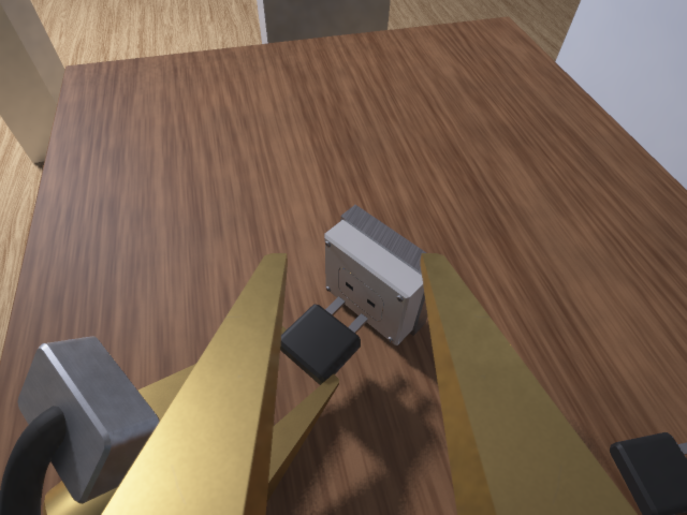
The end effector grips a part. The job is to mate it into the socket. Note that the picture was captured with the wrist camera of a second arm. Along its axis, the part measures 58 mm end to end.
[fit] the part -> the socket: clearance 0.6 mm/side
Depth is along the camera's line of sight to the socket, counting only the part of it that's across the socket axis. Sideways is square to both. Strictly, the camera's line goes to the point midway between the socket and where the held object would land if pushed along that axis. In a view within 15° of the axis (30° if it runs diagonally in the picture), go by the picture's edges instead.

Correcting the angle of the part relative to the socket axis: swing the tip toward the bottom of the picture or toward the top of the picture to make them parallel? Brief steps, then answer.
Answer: Tip at (353, 308)
50 mm back along its center line: (306, 355)
If it were straight, that would be at (304, 353)
The difference has a component of 3.2 px toward the bottom of the picture
At about 1.45 px/mm, that's 3.2 / 1.45 = 2.2 mm
Its tail end leans asin(2.2 / 50) = 3° that way, so its tip points toward the top of the picture
=> down
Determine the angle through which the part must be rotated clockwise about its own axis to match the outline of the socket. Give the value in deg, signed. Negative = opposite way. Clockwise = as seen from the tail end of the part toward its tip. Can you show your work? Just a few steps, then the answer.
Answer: Across its tip, its midline runs from (338, 297) to (368, 319)
Matched to the socket, that would run from (338, 297) to (368, 319)
So it's rolled about 0°
=> 0
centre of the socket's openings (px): (360, 294)
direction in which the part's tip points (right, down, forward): [0.66, -0.61, 0.44]
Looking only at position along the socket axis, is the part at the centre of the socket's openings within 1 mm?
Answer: no
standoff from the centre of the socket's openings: 12.1 mm
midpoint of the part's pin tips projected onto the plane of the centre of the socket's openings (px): (364, 298)
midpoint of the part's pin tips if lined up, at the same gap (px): (349, 304)
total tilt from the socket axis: 3 degrees
